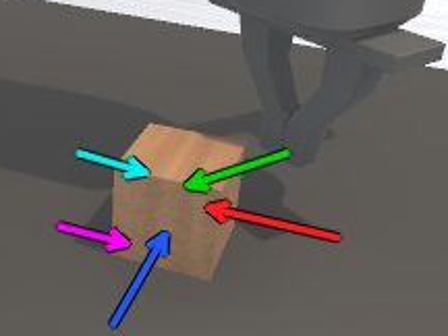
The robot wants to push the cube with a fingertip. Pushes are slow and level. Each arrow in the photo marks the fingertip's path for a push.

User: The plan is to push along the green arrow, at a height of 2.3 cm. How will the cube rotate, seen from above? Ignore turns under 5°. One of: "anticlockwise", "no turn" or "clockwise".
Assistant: clockwise
